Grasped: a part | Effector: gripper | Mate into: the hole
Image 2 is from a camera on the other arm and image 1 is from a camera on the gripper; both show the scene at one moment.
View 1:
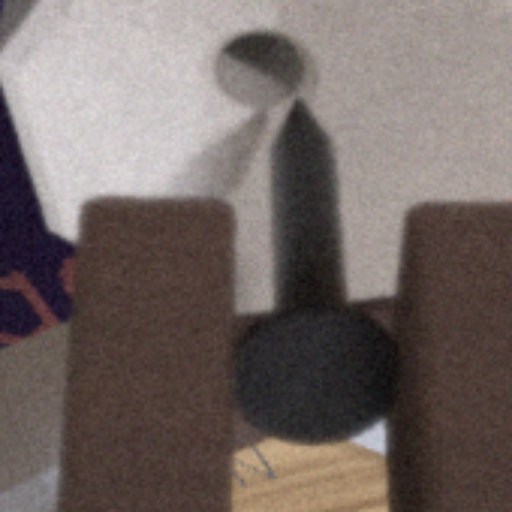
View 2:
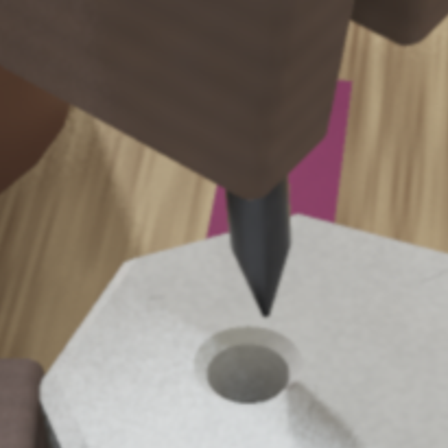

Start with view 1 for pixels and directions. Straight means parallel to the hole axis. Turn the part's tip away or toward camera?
toward

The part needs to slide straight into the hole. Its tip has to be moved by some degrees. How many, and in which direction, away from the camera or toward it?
5 degrees, toward the camera.

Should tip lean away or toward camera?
toward

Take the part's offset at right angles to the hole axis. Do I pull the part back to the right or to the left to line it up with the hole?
left
